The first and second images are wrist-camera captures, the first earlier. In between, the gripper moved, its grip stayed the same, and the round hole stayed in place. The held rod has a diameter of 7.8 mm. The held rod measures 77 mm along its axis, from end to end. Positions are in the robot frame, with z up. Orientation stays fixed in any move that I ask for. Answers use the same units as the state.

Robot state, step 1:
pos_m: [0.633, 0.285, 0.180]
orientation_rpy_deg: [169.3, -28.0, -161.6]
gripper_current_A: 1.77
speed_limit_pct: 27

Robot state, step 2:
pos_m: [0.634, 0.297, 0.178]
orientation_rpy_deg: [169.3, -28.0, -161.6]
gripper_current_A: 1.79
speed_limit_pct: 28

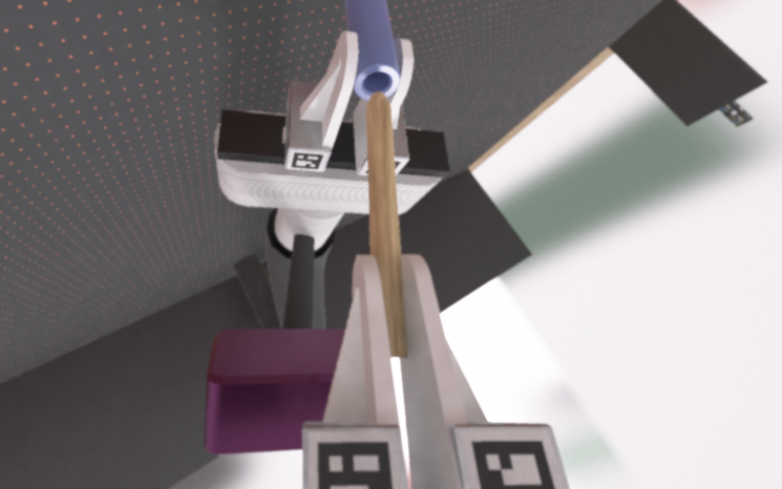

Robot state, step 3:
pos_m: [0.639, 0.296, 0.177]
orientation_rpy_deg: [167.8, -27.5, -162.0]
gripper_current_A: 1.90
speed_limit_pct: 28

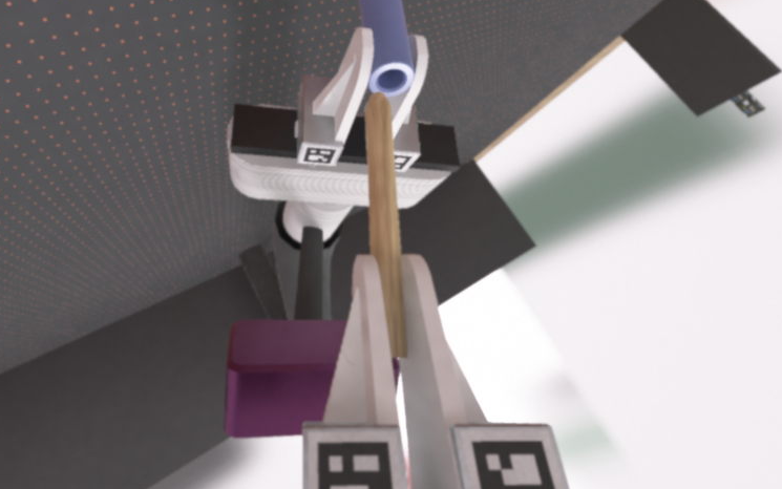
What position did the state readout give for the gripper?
[0.639, 0.296, 0.177]
